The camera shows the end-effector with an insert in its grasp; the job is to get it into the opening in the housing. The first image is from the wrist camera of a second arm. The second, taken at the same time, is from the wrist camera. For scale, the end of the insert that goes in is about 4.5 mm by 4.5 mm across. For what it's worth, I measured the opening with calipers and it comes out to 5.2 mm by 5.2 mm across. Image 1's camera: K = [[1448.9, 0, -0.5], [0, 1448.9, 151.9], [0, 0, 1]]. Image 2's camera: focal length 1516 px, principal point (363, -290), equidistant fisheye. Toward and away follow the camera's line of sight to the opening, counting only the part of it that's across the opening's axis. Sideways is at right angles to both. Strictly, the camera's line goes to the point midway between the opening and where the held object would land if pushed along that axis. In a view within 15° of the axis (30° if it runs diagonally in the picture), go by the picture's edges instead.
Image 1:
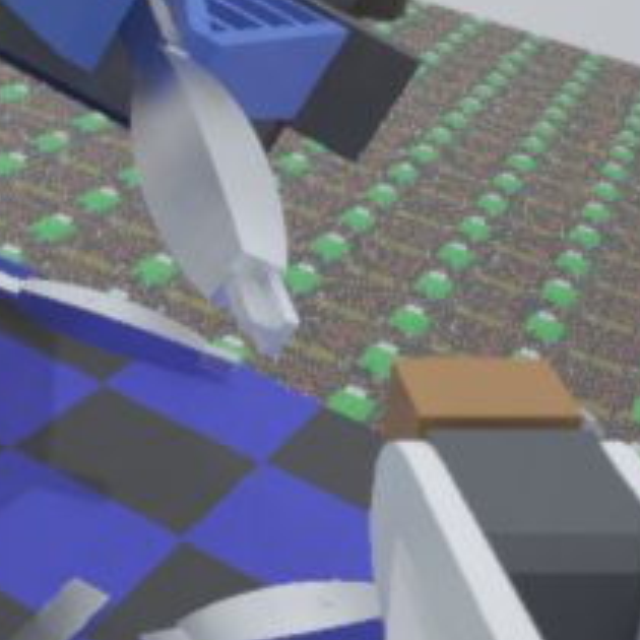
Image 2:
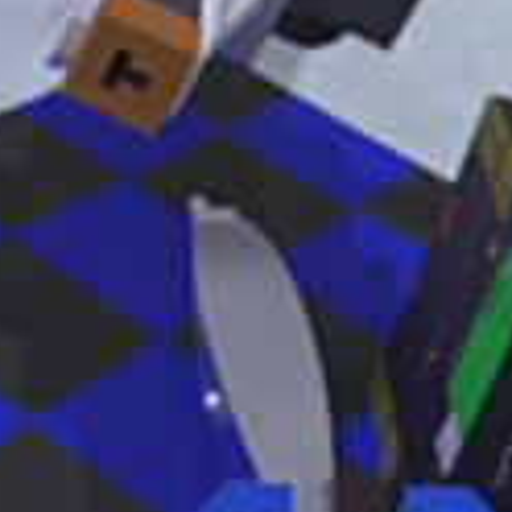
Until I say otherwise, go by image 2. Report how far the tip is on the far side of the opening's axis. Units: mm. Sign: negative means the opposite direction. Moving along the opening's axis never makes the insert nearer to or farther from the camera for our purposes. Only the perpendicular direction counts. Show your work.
Image 2: tip at (212, 215), opening at (128, 75)
Image 1: tip at (266, 333), opening at (457, 419)
Let g be the gap along the axis, d the offset away from image 2's camera, and s the offset to the right in image 2
s ≈ 10.5 mm
In image 2 it looks 13.3 mm out along the axis: 0.44 g + 0.9 d - 0.06 s = 13.3
In image 1 it looks 13.9 mm out along the axis: 0.61 g - 0.5 d + 0.62 s = 13.9
Solving: g = 17.7 mm, d = 6.8 mm
=> 6.8

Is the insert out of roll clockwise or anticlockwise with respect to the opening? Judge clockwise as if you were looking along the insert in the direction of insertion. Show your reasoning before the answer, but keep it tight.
Across its tip, its midline runs from (190, 217) to (234, 214)
Matched to the opening, that would run from (193, 207) to (231, 223)
So it's rolled about 28° anticlockwise
=> anticlockwise

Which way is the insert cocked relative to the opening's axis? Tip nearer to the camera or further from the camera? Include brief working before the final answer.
If it were straight, the insert would be seen about 31° from end-on
It's seen about 27° from end-on
Its back end leans 31 - 27 = 4° nearer to the camera, so its tip points further from the camera
=> further

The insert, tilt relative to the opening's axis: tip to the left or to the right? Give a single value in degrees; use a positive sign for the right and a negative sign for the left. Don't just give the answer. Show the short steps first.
Tip at (212, 215)
30 mm back along its center line: (254, 365)
If it were straight, that would be at (208, 388)
The difference has a component of 44.0 px to the right
At about 11.51 px/mm, that's 44.0 / 11.51 = 3.8 mm
Its back end leans asin(3.8 / 30) = 7° that way, so its tip points to the left
=> -7
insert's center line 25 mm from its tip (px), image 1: (209, 190)
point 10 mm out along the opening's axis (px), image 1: (424, 354)
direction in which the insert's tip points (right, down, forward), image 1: [0.09, 0.51, -0.86]
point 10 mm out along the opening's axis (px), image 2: (122, 115)
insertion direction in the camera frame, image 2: [-0.08, -0.21, 0.98]
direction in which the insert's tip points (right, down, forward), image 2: [-0.21, -0.13, 0.97]
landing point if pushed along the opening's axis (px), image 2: (214, 136)
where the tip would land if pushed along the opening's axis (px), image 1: (303, 445)
